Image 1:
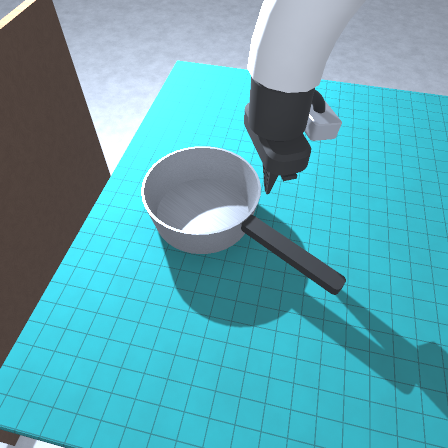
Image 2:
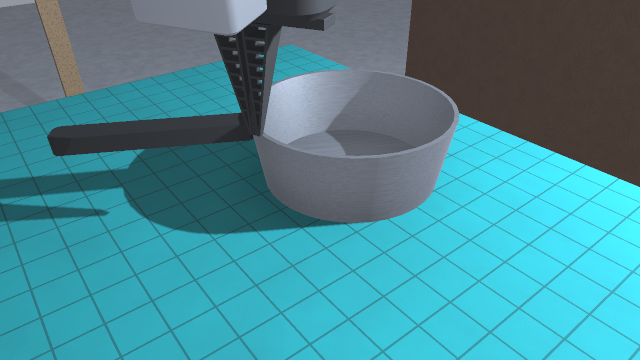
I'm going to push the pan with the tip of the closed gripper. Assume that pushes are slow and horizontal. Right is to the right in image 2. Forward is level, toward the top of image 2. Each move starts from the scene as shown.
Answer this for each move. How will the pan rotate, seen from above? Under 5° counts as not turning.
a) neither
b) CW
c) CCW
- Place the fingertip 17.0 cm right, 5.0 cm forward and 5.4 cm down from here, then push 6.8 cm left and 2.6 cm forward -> c
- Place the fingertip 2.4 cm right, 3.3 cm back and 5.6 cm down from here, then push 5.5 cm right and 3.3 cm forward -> c
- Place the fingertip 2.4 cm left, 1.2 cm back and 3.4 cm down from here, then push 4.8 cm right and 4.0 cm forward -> a
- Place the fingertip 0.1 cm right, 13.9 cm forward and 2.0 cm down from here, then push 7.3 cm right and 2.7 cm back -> b
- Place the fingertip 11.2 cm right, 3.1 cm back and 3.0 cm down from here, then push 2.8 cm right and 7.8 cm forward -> c
